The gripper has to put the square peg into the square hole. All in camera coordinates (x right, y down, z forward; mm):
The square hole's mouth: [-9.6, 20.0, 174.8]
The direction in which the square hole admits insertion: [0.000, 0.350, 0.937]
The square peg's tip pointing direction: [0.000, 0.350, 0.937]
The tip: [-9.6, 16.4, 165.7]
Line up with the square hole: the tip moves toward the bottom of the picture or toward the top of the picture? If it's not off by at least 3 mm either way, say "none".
none
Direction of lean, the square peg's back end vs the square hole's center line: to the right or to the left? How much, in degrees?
0°
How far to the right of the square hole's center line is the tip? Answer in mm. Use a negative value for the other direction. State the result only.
0
